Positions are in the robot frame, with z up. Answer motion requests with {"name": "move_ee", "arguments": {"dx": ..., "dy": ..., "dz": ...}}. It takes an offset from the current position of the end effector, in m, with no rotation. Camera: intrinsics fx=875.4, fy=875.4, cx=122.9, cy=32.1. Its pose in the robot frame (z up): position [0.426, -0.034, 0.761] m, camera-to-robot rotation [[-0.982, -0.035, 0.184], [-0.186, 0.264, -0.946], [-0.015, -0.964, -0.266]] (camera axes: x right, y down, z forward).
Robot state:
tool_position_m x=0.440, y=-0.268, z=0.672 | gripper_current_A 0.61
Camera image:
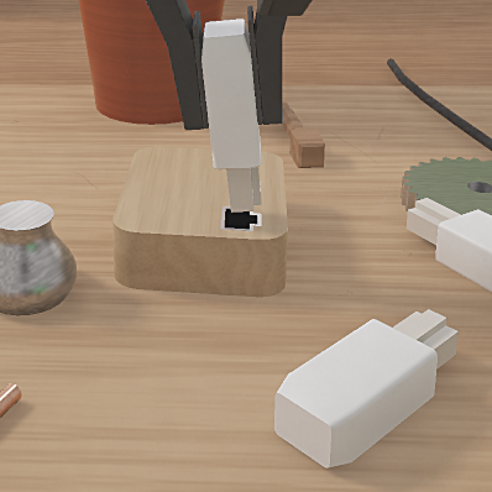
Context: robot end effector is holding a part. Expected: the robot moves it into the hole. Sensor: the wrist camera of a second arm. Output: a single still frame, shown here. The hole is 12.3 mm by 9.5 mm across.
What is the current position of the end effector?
x=0.440, y=-0.268, z=0.672
